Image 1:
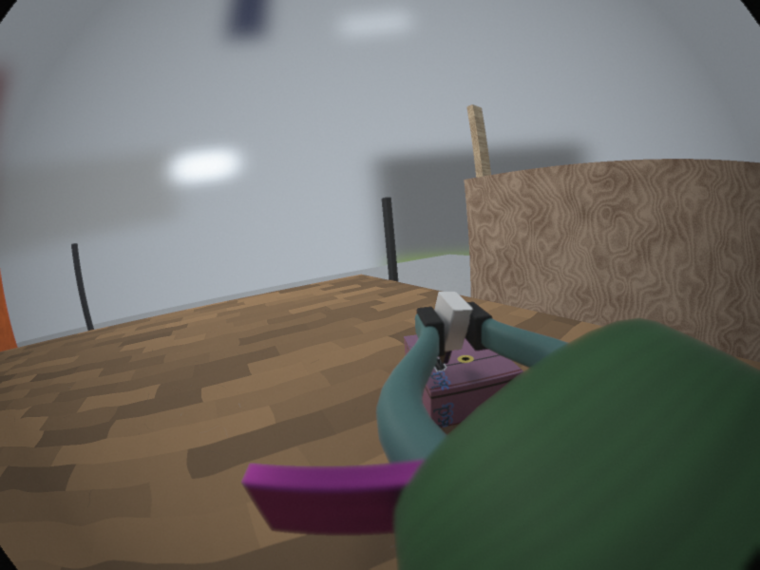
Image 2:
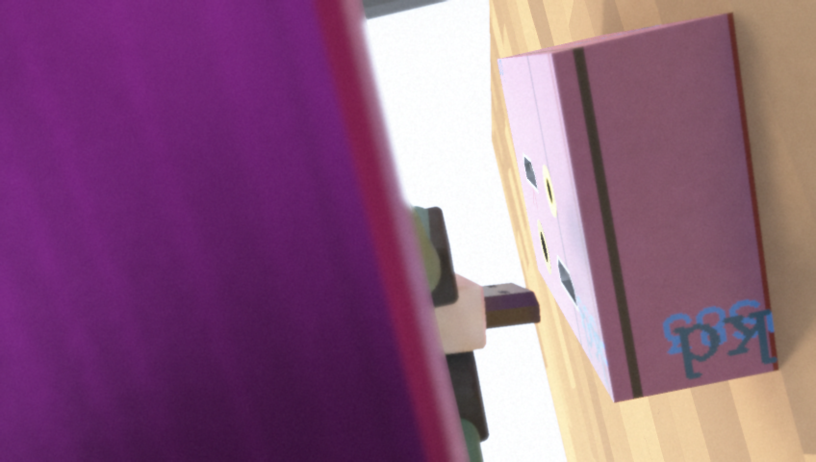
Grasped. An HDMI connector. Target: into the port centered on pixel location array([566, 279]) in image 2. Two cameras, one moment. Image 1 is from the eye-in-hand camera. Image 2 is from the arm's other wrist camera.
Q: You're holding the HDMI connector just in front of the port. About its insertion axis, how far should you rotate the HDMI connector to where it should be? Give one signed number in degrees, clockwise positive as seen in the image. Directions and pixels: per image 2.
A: +7°

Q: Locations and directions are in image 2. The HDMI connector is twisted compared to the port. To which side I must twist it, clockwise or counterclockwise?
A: Clockwise

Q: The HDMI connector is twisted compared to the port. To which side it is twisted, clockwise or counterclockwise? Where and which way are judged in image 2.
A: Counterclockwise

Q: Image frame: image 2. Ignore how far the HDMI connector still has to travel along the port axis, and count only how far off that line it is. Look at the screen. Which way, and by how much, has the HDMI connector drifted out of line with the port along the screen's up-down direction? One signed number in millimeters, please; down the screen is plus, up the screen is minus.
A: +1.8 mm

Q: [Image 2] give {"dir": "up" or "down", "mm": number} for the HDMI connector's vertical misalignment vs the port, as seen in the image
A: {"dir": "down", "mm": 1.8}

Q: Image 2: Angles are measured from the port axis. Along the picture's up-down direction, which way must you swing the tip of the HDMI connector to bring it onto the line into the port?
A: Upward

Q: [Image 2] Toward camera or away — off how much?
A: 5.6 mm toward the camera.

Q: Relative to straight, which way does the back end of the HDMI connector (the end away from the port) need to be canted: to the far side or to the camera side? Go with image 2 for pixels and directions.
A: Far side

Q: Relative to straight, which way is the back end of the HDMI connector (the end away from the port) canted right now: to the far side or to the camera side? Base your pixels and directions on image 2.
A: Camera side
